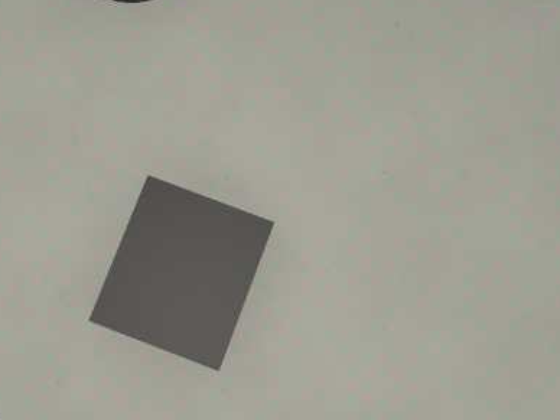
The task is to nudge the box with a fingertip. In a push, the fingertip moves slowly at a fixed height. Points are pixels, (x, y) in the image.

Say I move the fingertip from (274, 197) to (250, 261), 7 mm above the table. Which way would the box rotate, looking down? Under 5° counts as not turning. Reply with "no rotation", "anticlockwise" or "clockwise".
clockwise
